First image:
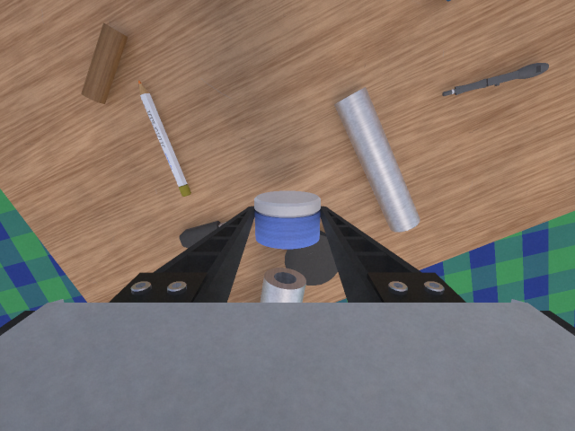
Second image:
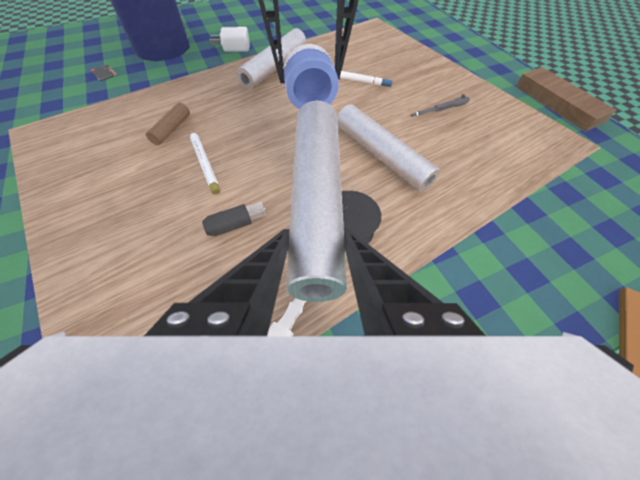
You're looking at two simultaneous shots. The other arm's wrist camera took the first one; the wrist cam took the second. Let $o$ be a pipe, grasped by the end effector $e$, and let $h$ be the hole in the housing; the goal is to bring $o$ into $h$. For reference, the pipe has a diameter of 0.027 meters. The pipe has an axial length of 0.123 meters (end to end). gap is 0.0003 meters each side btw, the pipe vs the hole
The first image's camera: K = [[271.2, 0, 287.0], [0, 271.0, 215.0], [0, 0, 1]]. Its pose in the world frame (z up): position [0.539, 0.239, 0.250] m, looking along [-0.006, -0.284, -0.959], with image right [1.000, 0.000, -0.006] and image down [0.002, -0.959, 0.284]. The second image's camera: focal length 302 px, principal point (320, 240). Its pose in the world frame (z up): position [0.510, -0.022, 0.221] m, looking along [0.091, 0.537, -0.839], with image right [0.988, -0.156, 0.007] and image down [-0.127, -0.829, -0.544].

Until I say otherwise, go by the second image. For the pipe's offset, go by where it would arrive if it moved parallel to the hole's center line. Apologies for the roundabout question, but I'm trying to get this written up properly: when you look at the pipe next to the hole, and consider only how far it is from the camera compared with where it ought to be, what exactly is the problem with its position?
It's too far from the camera
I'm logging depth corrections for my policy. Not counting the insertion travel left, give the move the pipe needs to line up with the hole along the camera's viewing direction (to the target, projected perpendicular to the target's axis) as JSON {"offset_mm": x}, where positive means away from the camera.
{"offset_mm": -4.4}
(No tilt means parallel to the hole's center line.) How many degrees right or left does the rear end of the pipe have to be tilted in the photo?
9° right.
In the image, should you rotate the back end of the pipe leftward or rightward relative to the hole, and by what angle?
Rightward, 9°
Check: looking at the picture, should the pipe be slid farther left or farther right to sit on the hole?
Farther right
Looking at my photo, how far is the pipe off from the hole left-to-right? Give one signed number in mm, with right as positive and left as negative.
-2.5 mm
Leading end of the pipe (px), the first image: (285, 277)
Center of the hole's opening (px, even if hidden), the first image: (287, 236)
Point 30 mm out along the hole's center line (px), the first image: (287, 282)
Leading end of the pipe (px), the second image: (317, 119)
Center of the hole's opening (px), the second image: (312, 88)
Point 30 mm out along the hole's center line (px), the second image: (319, 113)
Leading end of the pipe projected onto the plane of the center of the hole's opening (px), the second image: (310, 94)
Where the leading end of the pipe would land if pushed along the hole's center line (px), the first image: (285, 233)
